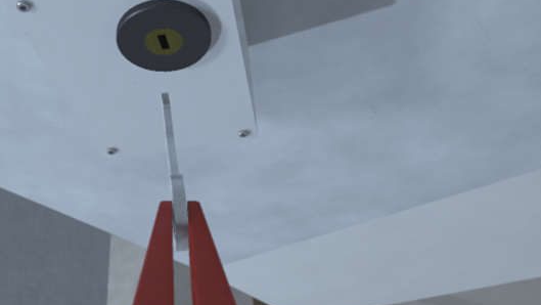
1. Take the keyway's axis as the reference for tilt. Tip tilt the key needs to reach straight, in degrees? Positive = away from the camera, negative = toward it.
-3°
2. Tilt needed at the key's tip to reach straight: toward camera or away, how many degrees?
Toward, 3°
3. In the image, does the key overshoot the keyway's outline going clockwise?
Yes.
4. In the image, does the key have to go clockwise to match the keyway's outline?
No.
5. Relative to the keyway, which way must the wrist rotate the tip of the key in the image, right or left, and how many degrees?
Right, 5 degrees
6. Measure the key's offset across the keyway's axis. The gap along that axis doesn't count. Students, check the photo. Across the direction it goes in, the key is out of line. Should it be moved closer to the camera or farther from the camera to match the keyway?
Closer
